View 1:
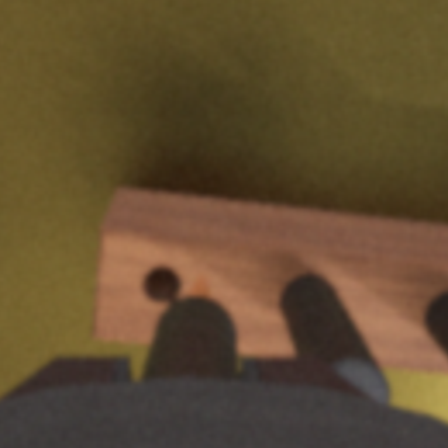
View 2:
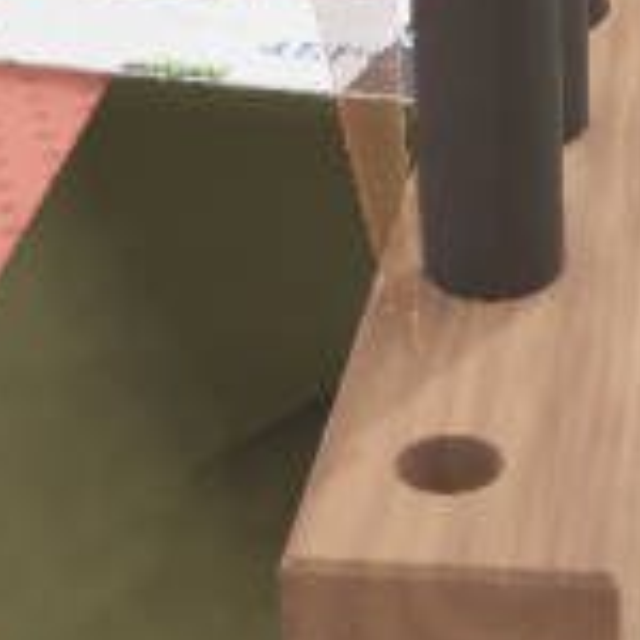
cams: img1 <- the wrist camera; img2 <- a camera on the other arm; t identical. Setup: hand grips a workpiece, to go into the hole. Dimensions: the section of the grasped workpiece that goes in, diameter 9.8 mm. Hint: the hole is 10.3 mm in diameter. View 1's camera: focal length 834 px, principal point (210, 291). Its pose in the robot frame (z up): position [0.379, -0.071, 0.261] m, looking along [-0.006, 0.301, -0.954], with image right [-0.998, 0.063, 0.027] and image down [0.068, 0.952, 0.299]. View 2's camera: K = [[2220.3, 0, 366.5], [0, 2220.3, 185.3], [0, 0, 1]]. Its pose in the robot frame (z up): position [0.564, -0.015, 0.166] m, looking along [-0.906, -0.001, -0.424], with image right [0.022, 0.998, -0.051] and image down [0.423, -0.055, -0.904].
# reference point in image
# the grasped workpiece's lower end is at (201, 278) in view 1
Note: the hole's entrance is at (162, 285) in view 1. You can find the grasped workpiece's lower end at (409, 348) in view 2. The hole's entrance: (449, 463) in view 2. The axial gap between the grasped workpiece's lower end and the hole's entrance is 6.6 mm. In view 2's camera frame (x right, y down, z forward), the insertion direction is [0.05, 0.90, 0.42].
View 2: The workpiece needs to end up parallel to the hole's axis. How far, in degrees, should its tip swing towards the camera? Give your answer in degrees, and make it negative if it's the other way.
1.9
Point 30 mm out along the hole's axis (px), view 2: (436, 167)
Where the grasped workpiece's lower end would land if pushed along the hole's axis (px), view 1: (201, 271)
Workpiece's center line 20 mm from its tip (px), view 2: (379, 161)
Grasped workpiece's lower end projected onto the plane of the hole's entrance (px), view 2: (412, 408)
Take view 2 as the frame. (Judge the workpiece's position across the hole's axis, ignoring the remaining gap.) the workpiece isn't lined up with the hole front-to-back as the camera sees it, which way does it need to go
forward, toward the camera
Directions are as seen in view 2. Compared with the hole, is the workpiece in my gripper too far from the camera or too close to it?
It's too far from the camera.
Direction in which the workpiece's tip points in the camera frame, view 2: [0.14, 0.88, 0.45]
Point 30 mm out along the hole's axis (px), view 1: (158, 325)
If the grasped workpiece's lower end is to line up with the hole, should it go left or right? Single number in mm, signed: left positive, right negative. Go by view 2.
-3.2
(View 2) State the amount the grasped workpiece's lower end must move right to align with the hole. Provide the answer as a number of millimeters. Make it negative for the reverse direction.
3.2
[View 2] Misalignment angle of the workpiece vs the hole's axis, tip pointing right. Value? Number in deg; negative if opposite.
5.2
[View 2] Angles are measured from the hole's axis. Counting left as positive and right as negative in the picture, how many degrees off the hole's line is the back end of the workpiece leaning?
5.2°
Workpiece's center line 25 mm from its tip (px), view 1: (199, 301)
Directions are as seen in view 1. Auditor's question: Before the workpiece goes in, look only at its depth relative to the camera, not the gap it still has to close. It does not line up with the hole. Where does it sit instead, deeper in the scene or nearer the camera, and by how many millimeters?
Nearer the camera, 3.9 mm
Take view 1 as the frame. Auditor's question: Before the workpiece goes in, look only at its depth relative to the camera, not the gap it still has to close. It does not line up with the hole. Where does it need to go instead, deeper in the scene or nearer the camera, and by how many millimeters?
Deeper in the scene, 3.9 mm
